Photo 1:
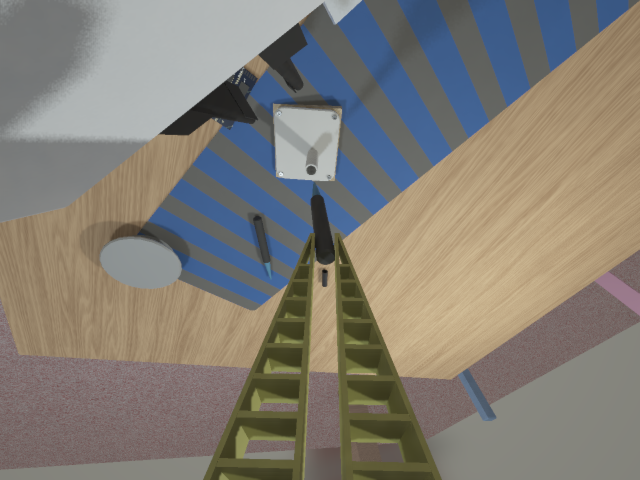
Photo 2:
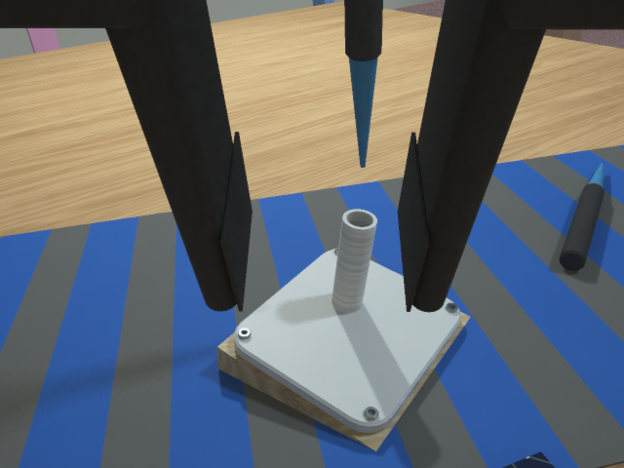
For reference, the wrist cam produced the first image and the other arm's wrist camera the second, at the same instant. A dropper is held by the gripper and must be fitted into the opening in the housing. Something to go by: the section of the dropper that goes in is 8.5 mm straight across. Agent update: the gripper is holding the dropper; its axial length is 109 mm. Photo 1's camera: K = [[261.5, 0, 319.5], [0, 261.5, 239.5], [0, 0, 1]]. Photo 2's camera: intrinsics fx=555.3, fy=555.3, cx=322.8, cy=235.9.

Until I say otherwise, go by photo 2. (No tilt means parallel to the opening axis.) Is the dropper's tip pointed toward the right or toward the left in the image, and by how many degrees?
Toward the right, 7°
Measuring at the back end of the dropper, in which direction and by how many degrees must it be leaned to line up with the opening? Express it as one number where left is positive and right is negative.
-7°
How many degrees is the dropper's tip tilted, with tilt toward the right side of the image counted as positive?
7°
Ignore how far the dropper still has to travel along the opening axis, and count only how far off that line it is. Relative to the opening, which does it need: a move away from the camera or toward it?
toward
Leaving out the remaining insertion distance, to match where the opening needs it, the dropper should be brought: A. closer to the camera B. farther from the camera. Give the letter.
A
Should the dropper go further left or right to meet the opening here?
right
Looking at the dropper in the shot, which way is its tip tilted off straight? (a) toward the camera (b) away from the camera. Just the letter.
b
